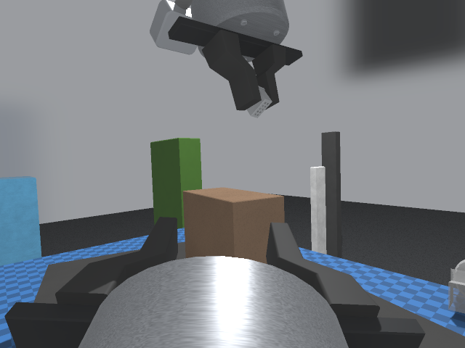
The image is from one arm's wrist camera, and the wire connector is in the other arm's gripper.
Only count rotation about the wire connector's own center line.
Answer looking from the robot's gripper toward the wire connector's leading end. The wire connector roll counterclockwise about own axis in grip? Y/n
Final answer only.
yes

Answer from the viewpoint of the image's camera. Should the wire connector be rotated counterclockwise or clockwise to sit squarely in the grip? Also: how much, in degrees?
counterclockwise, 10 degrees

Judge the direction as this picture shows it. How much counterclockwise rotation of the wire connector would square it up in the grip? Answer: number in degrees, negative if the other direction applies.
+10
